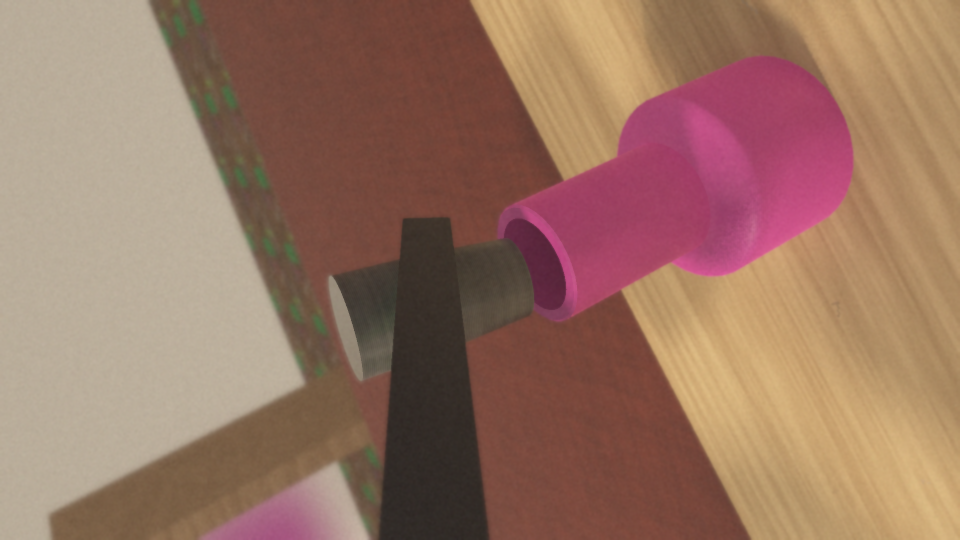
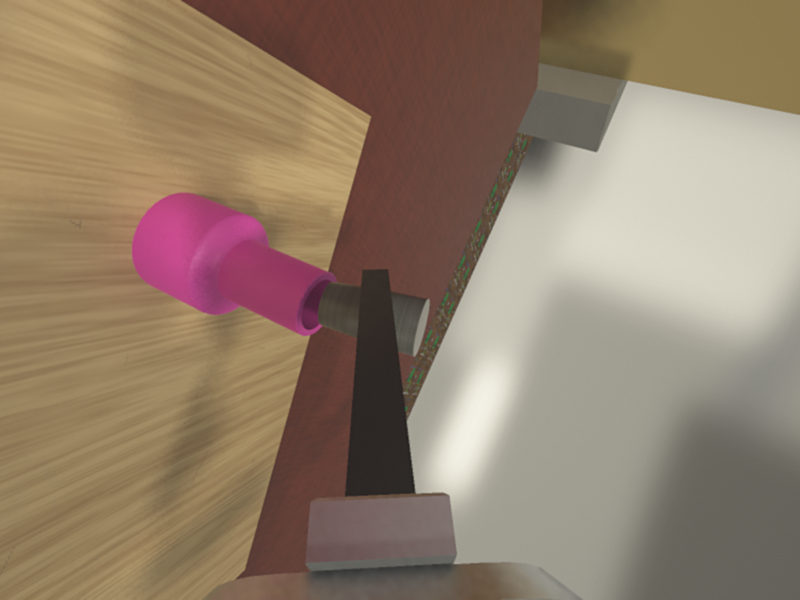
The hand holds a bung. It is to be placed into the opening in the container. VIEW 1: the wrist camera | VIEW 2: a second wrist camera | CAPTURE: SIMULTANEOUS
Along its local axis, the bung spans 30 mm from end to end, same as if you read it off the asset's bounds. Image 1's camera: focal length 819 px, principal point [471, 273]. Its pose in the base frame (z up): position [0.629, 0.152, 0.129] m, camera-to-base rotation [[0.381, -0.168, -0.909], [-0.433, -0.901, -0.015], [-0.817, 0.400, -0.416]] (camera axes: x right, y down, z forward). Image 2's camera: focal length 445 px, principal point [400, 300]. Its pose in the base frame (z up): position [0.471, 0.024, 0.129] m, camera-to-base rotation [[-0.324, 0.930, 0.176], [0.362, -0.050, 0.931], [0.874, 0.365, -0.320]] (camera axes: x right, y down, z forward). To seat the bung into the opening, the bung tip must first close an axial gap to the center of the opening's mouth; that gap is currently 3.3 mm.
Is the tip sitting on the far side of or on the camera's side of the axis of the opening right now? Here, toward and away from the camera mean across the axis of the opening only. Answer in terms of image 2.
camera's side
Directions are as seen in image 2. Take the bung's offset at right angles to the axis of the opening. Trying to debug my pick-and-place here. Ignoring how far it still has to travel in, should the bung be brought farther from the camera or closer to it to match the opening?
Farther
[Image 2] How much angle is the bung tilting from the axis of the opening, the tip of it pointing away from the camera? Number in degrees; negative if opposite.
-7
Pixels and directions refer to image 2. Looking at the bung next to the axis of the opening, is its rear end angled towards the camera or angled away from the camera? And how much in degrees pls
7° away
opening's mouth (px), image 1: [533, 264]
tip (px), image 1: [515, 277]
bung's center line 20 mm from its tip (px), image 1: [406, 310]
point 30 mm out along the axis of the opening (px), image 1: [383, 340]
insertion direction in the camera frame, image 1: [0.82, -0.40, 0.42]
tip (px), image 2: [327, 303]
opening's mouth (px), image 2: [318, 304]
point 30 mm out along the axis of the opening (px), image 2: [401, 342]
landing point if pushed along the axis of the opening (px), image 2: [319, 299]
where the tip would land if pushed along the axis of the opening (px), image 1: [530, 269]
